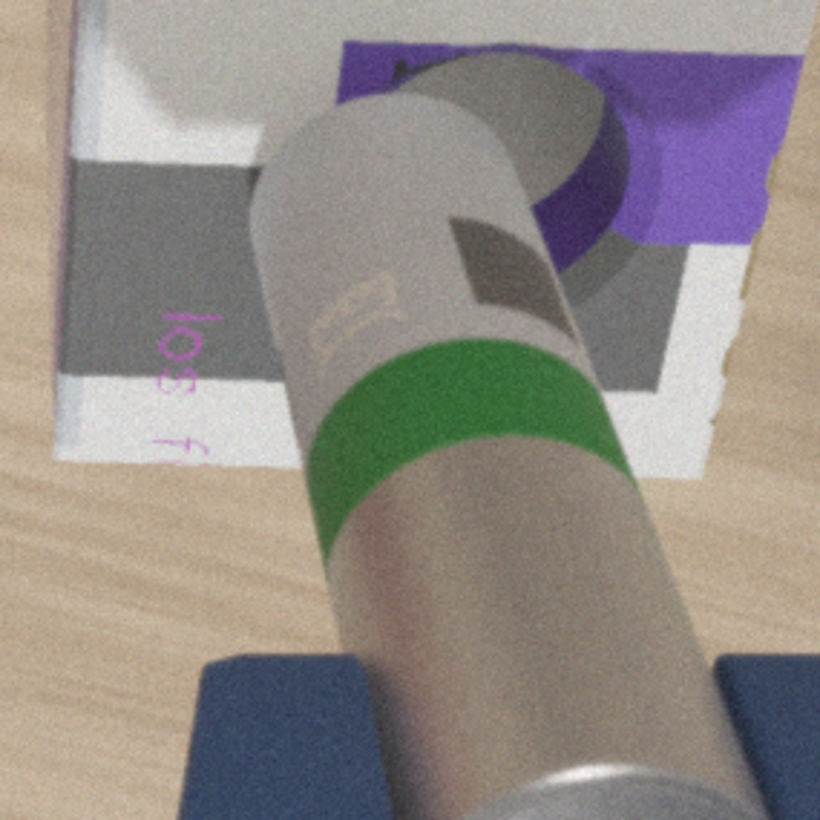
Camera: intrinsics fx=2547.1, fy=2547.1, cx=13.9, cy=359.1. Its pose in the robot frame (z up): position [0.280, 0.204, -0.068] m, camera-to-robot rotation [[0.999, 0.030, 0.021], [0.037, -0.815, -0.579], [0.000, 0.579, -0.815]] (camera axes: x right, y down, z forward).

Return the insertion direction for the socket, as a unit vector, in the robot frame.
[0.00, 0.00, -1.00]
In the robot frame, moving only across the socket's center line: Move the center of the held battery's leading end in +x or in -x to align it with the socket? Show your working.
Move right ≈ 5.7 mm, along [0.94, 0.33, 0.00]
Move away from the camera ≈ 1.9 mm, along [0.33, -0.94, 0.00]
x: 5.7 × 0.94 + 1.9 × 0.33 = 6.0 mm
Answer: +x
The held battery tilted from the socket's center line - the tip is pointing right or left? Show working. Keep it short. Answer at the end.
Tip at x=382, y=207
30 mm back along its center line: x=491, y=568
If it were straight, that would be at x=464, y=572
The difference has a component of 27.3 px right
At about 23.19 px/mm, that's 27.3 / 23.19 = 1.2 mm
Its tail end leans asin(1.2 / 30) = 2° that way, so its tip points left
Answer: Left
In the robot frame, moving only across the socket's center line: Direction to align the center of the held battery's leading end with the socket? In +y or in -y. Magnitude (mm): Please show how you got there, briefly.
Move right ≈ 5.7 mm, along [0.94, 0.33, 0.00]
Move away from the camera ≈ 1.9 mm, along [0.33, -0.94, 0.00]
y: 5.7 × 0.33 + 1.9 × -0.94 = 0.1 mm
Answer: 0.1 mm +y
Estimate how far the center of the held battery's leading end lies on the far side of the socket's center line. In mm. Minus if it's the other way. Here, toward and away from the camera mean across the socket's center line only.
-1.9
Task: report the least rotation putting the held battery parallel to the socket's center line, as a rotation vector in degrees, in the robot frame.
[0, -2, 0]
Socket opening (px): x=490, y=192
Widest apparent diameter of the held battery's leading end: 271 px
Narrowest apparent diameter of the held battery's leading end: 223 px
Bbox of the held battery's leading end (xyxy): [249, 90, 516, 317]
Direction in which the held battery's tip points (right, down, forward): [-0.04, -0.57, 0.82]
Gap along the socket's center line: 1.7 mm
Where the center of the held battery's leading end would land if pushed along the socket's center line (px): x=379, y=190
